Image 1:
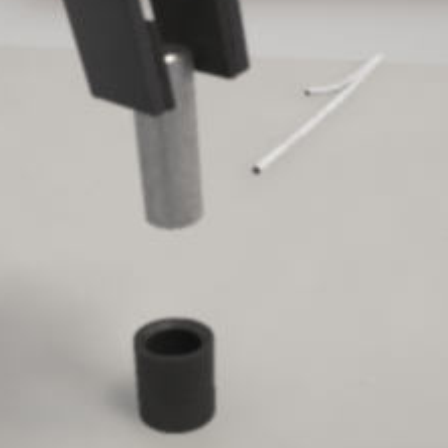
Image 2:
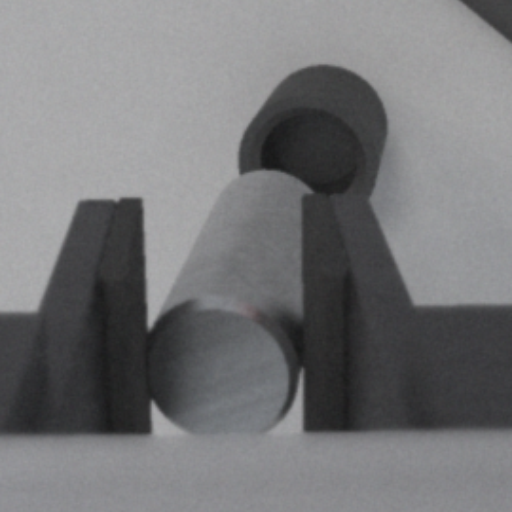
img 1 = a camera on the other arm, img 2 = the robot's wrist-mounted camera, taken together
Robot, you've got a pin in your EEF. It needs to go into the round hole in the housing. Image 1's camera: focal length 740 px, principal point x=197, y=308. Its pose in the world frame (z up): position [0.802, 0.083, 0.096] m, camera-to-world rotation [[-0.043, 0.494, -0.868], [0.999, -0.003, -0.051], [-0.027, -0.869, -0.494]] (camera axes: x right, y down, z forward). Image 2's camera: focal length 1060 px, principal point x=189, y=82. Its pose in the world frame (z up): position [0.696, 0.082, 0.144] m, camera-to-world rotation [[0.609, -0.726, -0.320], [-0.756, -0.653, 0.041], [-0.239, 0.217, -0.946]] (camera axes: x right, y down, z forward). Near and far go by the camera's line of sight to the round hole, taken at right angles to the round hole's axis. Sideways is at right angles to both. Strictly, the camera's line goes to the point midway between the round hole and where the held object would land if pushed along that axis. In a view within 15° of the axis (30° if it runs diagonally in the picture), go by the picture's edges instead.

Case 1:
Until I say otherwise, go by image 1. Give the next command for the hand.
Tilt the pin's tail end 2 degrees right and 2 degrees farther from the camera, pivoting on its tip. Move the pin 1.6 mm left and 2.4 mm farther from the camera. Then slide it straight in.
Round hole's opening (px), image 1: x=173, y=337
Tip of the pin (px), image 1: x=174, y=218
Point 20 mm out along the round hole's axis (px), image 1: x=169, y=263
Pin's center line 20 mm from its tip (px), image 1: x=166, y=128
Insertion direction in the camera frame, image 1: [0.03, 0.87, 0.49]
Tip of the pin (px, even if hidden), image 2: x=268, y=223
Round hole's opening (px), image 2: x=306, y=164
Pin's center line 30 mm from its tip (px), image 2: x=228, y=344
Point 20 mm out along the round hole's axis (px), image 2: x=284, y=211
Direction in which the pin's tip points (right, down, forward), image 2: [0.19, -0.21, 0.96]
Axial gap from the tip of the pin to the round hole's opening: 32.0 mm
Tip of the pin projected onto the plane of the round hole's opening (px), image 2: x=307, y=144
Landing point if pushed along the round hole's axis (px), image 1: x=180, y=342
